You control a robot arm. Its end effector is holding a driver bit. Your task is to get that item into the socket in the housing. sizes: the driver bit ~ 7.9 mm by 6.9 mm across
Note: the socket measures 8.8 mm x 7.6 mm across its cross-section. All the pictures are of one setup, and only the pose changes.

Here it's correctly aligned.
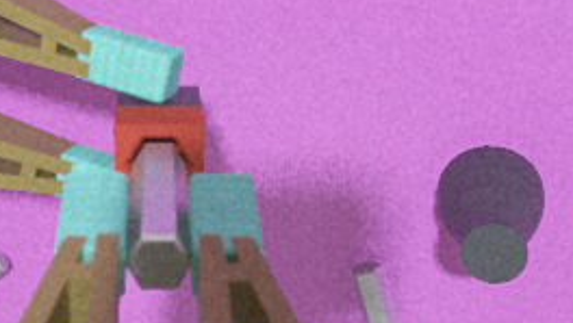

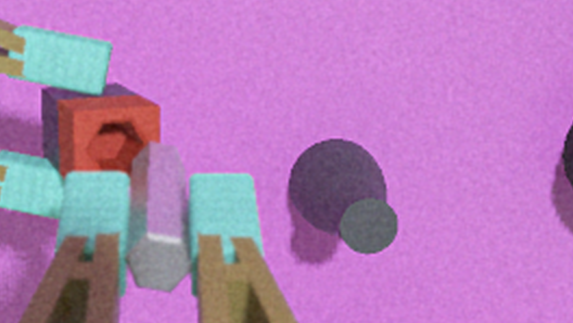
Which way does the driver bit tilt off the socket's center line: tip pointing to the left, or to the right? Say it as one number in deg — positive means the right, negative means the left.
18.5
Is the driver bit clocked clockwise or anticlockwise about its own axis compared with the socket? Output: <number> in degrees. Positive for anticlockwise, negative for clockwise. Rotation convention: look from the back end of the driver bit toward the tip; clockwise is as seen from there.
-10.5
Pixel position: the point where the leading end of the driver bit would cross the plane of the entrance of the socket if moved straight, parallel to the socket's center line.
[151, 159]
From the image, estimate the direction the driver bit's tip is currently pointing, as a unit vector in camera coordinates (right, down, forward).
[0.04, -0.28, 0.96]

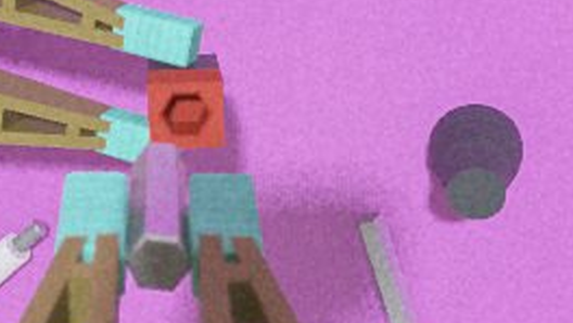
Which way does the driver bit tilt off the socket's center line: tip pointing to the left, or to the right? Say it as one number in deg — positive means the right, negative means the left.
0.0
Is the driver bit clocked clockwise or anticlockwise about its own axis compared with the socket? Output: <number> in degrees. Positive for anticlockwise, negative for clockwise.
-8.1
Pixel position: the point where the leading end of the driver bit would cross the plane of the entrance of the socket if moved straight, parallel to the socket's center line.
[159, 111]
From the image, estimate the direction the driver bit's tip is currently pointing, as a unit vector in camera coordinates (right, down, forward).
[0.04, -0.28, 0.96]

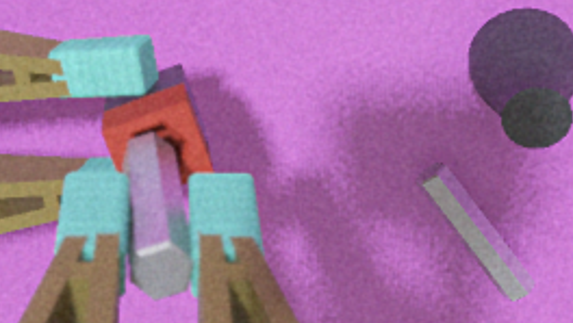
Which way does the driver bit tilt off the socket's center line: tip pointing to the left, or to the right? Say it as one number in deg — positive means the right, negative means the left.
-2.6
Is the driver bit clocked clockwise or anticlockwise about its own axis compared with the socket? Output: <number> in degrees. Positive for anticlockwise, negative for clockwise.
-2.3
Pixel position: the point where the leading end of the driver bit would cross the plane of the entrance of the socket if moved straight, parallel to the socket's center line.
[147, 154]
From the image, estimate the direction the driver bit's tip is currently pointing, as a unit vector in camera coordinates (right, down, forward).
[-0.02, -0.34, 0.94]

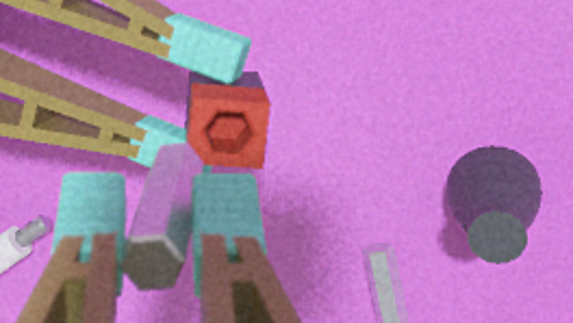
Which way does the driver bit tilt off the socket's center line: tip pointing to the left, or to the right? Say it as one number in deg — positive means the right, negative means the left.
5.5
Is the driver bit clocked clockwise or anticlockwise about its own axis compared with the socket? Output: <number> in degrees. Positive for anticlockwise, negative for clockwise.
12.5
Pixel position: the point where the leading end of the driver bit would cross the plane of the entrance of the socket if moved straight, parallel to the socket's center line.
[174, 114]
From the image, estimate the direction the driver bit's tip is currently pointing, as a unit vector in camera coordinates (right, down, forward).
[0.14, -0.28, 0.95]

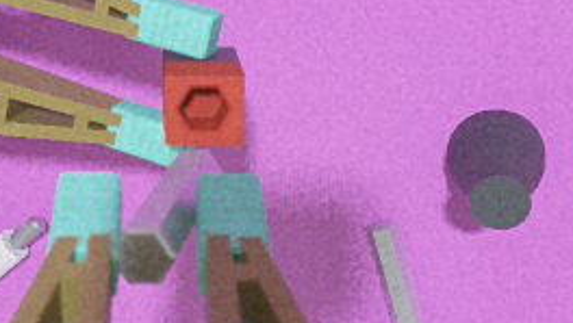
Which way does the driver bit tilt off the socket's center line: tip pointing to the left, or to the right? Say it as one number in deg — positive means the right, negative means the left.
11.6
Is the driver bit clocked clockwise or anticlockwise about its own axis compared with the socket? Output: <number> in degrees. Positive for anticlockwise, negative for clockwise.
4.4
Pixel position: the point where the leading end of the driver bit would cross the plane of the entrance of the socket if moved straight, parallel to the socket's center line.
[191, 130]
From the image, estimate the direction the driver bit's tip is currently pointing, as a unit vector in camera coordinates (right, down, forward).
[0.25, -0.23, 0.94]
